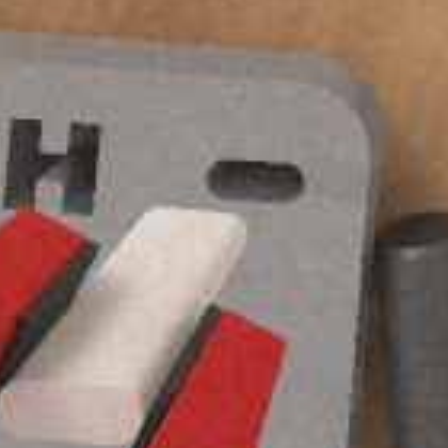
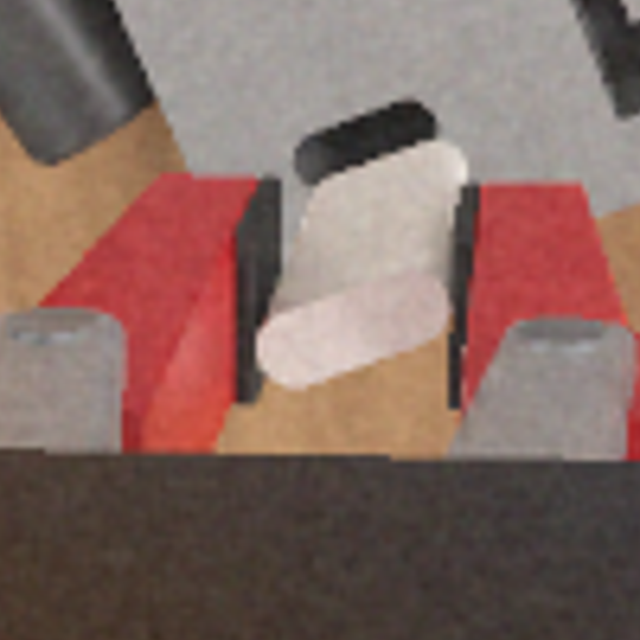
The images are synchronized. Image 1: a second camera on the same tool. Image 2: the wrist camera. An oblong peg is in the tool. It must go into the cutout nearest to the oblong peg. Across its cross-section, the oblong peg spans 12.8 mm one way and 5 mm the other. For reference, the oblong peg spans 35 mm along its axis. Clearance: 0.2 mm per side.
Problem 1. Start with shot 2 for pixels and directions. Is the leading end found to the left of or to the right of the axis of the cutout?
right

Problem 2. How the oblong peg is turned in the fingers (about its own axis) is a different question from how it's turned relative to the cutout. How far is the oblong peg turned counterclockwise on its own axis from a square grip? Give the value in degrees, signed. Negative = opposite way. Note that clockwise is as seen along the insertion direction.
+21.7

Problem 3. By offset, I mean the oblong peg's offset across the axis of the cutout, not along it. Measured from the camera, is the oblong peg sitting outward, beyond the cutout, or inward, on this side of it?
Inward

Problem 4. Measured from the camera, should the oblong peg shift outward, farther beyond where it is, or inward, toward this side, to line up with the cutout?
Outward

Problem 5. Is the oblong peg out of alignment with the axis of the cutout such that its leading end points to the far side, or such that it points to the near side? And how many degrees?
far side, 2.4°

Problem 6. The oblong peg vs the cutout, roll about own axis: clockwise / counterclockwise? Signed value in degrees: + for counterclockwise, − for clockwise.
-0.9
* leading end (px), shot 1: [193, 231]
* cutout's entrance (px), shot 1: [255, 181]
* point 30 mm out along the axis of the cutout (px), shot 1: [190, 284]
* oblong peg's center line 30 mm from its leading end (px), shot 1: [92, 379]
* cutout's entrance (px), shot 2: [365, 145]
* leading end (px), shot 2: [389, 188]
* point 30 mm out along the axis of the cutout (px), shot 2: [333, 258]
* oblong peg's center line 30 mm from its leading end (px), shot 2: [359, 304]
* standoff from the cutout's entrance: 16.8 mm
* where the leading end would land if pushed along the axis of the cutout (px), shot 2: [401, 131]
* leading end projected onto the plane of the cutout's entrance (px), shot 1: [229, 180]

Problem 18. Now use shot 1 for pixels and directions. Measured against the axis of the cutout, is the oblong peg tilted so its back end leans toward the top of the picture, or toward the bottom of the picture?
down

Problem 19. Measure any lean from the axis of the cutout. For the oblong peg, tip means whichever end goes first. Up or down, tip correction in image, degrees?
Down 2.2°
